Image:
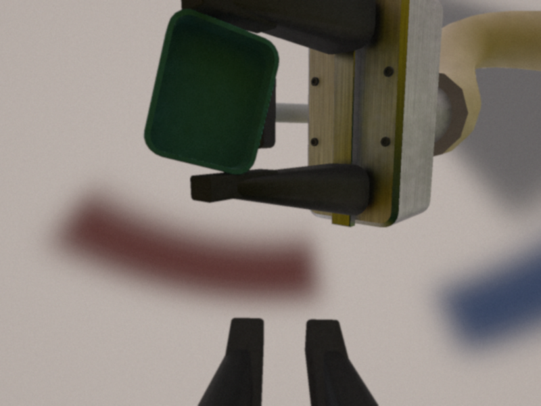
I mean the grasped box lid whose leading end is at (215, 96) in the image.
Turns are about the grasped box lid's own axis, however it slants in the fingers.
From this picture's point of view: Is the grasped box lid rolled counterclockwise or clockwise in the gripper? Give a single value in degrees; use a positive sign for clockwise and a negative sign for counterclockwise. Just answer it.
16

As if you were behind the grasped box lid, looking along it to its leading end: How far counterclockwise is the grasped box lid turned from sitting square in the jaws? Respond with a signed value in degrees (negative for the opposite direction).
16

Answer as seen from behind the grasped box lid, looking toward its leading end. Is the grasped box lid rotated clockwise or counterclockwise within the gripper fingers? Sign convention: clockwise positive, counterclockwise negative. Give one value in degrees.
-16
